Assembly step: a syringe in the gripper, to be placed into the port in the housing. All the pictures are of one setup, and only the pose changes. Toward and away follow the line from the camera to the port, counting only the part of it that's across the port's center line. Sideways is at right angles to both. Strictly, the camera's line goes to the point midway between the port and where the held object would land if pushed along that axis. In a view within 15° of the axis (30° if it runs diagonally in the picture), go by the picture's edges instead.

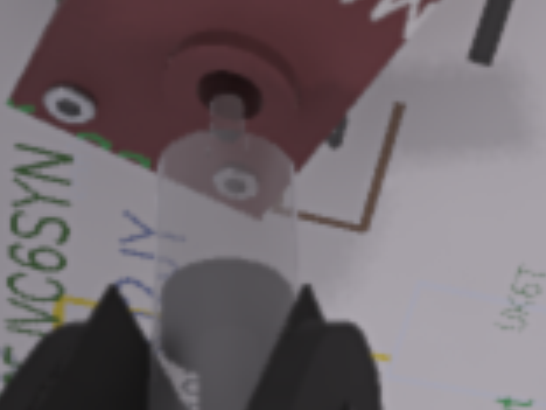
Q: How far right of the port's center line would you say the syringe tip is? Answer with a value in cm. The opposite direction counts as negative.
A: 0.0

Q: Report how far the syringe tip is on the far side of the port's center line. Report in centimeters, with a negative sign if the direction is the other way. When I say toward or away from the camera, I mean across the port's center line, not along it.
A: -0.2

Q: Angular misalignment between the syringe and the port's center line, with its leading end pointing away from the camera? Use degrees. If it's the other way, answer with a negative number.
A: 0
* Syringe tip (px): (227, 104)
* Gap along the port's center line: 0.3 cm

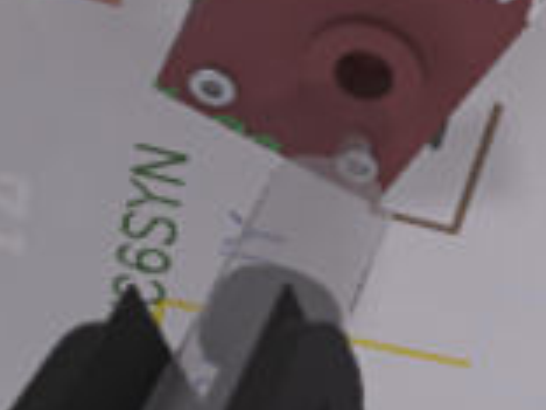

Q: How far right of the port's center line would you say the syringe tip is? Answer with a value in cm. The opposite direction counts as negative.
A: 0.1

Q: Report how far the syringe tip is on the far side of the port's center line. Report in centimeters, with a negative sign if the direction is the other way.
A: 0.2
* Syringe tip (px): (356, 145)
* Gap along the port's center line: 1.2 cm

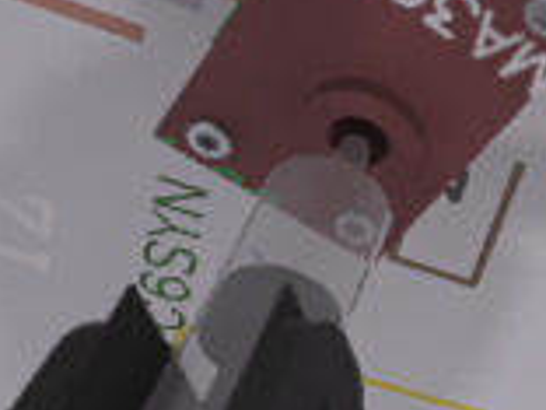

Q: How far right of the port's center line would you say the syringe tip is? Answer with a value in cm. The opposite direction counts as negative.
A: 0.0

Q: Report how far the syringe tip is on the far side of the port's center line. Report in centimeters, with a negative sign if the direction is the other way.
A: 0.0

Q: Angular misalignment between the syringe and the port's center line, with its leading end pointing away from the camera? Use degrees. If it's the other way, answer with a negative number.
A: 0
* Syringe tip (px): (356, 145)
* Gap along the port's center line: 0.1 cm
